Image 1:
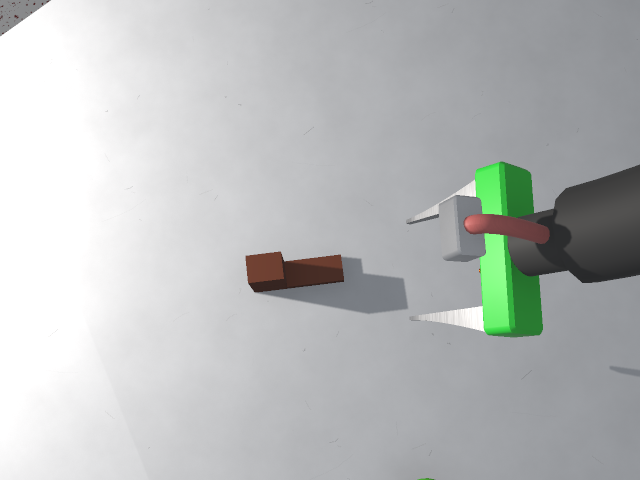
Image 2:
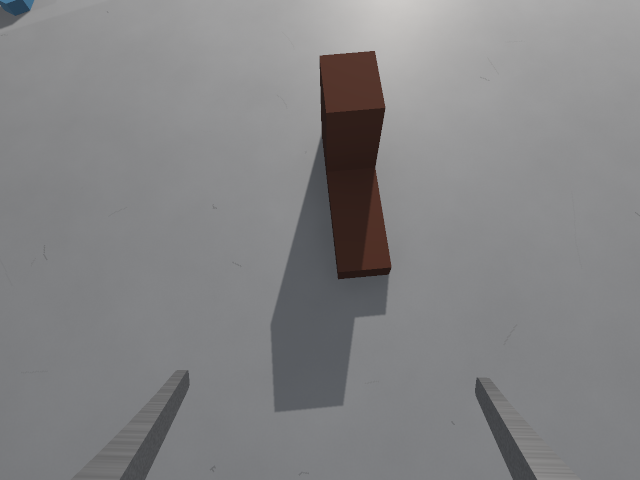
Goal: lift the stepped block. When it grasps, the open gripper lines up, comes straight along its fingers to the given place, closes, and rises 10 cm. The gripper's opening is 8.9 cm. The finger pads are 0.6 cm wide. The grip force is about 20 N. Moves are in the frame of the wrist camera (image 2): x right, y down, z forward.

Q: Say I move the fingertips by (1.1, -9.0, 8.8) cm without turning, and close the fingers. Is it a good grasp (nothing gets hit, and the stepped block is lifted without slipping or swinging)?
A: No
